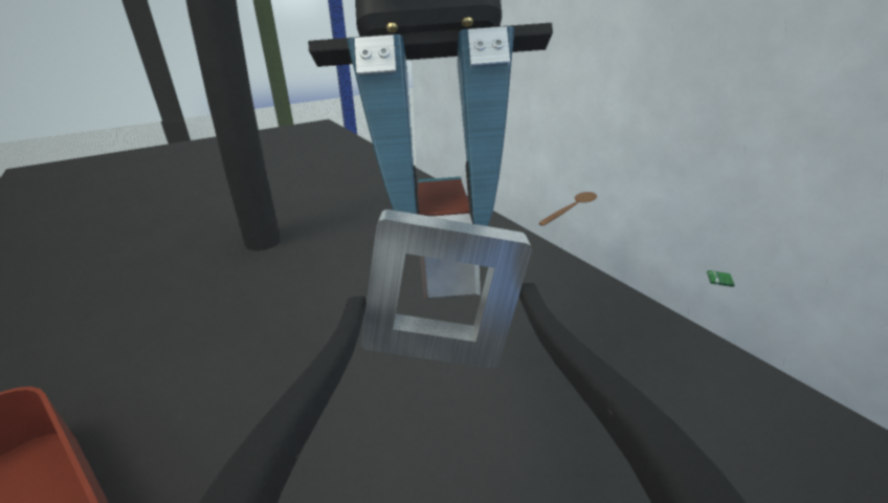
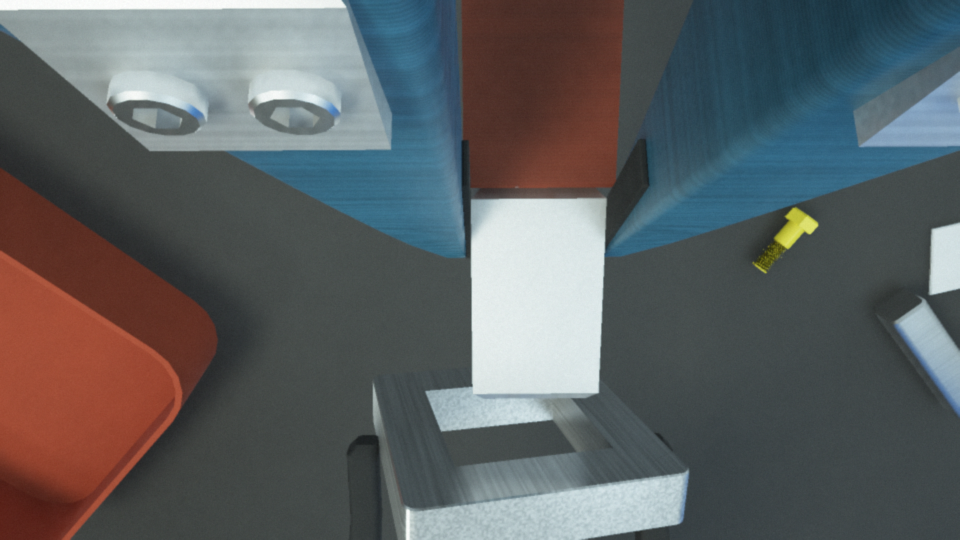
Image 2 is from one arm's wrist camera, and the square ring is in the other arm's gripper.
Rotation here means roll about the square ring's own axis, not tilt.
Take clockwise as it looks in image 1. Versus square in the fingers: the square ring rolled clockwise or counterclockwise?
clockwise

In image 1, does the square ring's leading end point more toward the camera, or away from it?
away
